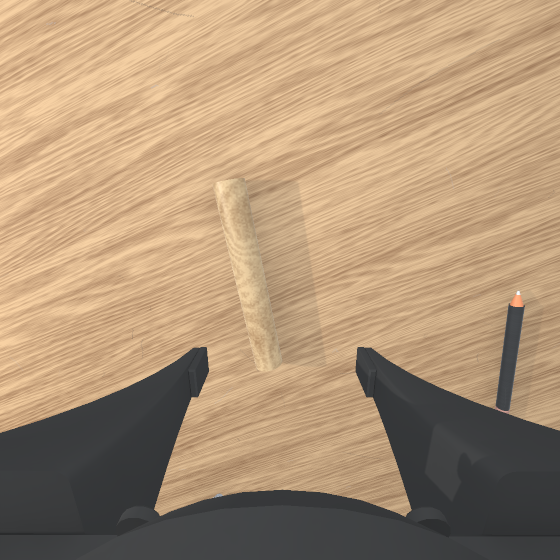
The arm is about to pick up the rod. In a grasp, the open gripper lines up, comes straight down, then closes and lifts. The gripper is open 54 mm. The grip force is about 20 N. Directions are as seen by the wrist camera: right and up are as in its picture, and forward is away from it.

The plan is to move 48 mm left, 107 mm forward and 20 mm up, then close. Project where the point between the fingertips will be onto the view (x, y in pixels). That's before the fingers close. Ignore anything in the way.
(217, 291)

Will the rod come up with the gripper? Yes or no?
No
